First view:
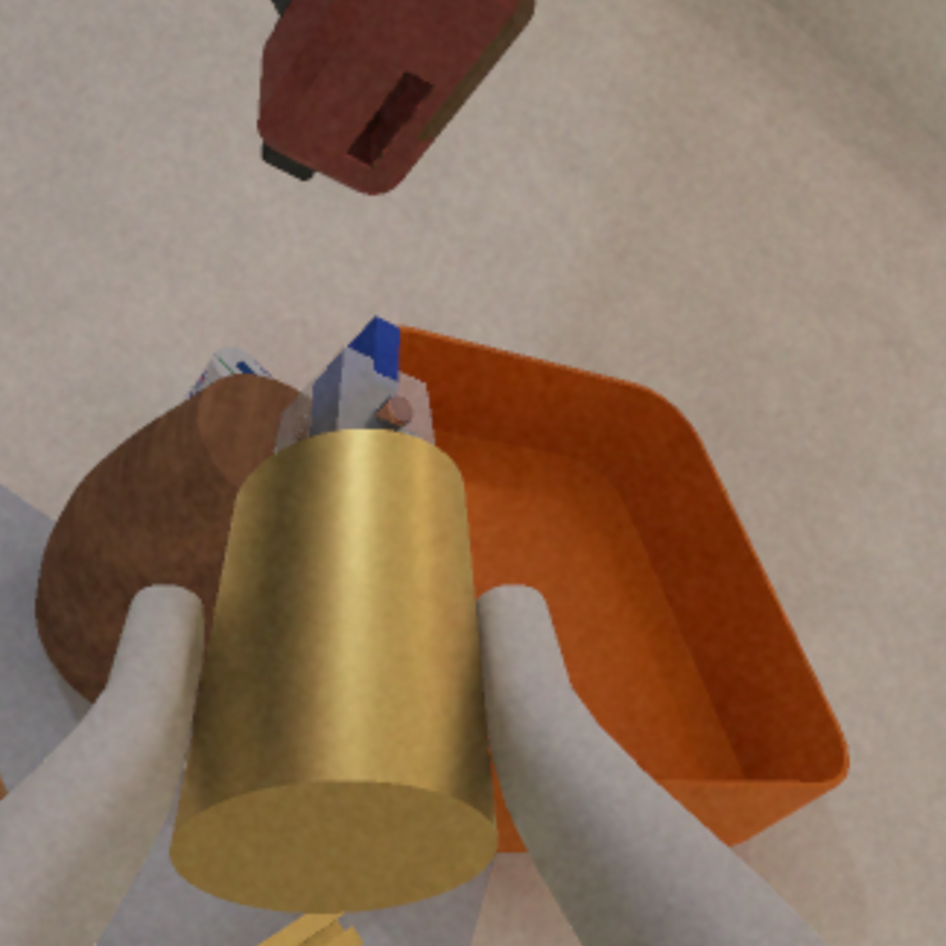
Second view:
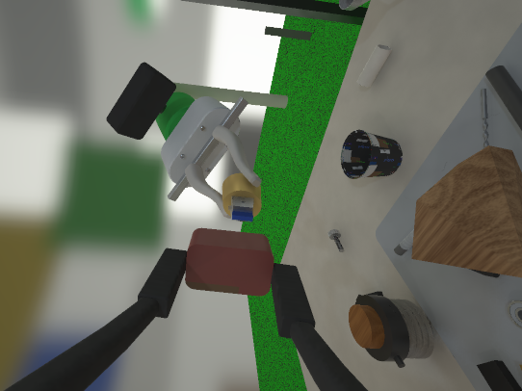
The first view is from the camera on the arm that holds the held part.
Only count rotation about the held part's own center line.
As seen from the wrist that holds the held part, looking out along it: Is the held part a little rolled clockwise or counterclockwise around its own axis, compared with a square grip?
Clockwise

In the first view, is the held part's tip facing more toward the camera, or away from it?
Away
